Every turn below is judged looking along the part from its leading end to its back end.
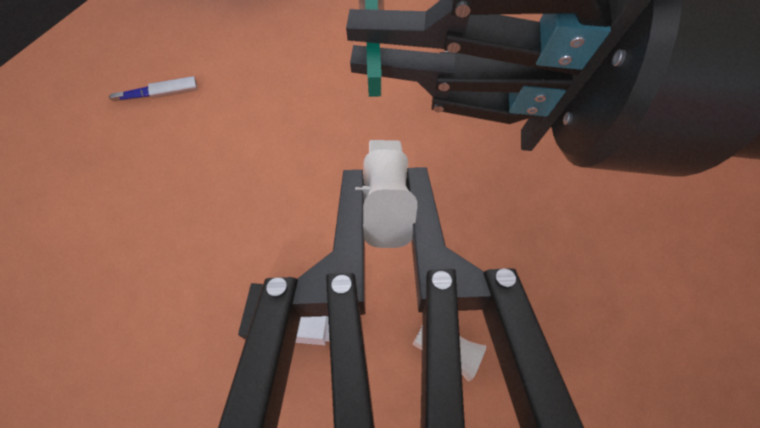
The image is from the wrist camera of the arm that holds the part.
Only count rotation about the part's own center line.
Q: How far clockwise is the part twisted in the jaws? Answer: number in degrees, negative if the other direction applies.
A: -4
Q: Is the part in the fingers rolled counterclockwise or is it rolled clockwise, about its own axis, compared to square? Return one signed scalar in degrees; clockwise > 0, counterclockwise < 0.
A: -4
